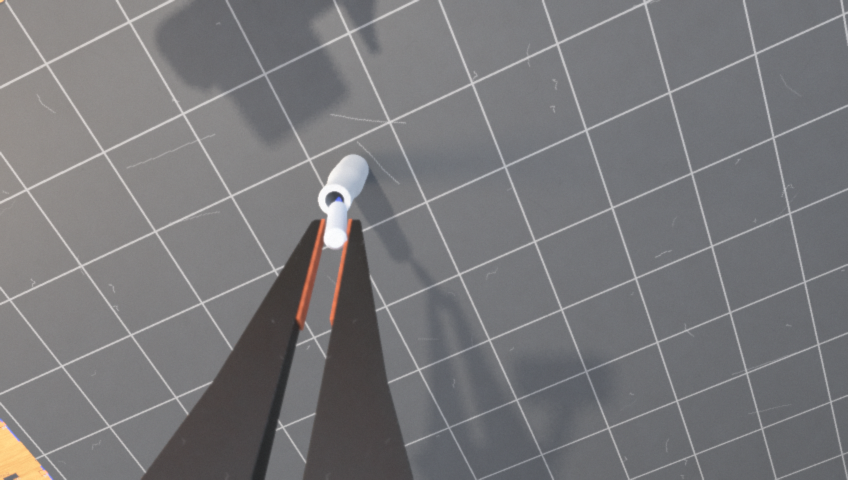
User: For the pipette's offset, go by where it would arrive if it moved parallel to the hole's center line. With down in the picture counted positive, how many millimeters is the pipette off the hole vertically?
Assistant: -1 mm
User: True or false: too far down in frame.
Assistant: False
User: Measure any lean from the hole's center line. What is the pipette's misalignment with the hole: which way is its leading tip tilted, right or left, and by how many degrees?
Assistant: Left, 6 degrees
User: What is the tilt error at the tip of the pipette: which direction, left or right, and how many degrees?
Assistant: Left, 6°
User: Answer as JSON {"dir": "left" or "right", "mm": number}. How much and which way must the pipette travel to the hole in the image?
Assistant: {"dir": "left", "mm": 2}
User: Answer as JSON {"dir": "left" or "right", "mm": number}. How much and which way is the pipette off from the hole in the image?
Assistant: {"dir": "right", "mm": 2}
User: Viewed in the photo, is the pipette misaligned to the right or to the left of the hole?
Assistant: Right
